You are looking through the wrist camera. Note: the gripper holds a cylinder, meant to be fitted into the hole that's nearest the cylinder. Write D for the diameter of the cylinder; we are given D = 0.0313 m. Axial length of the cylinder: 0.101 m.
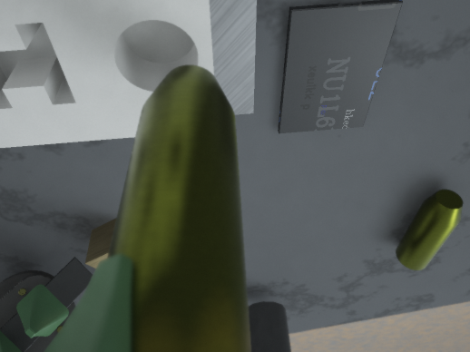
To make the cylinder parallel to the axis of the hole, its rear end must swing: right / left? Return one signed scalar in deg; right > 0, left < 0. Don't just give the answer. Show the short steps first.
Tip at (190, 88)
50 mm back along its center line: (182, 199)
If it were straight, that would be at (193, 201)
The difference has a component of 11.2 px left
At about 3.73 px/mm, that's 11.2 / 3.73 = 3.0 mm
Its rear end leans asin(3.0 / 50) = 3° that way, so its tip points right
Final answer: 3
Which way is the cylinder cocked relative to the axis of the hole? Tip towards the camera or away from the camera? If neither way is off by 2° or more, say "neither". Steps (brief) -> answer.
If it were straight, the cylinder would be seen about 37° from end-on
It's seen about 36° from end-on
Its rear end leans 37 - 36 = 1° towards the camera, so its tip points away from the camera
Final answer: neither
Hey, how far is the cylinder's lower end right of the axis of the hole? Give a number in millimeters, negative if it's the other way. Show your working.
Tip at (190, 88), hole at (156, 58)
Gap along the axis ≈ 12.6 mm
Pushed straight in, it lands at (190, 69)
Its miss has a component of 33.8 px right
Scale that way ≈ 2.61 px/mm
Offset = 33.8 / 2.61 = 13.0 mm
Final answer: 13.0
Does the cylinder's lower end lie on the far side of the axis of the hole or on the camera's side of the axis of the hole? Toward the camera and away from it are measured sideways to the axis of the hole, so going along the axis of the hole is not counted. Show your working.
Tip at (190, 88), hole at (156, 58)
Gap along the axis ≈ 12.6 mm
Pushed straight in, it lands at (190, 69)
Its miss has a component of 8.7 px away from the camera
Scale that way ≈ 2.2 px/mm
Offset = 8.7 / 2.2 = 4.0 mm
Final answer: far side
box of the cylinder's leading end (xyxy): [162, 64, 218, 110]
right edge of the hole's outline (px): (198, 61)
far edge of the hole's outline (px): (157, 91)
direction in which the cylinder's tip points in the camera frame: [-0.01, -0.68, 0.73]
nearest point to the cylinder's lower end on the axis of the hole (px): (155, 78)
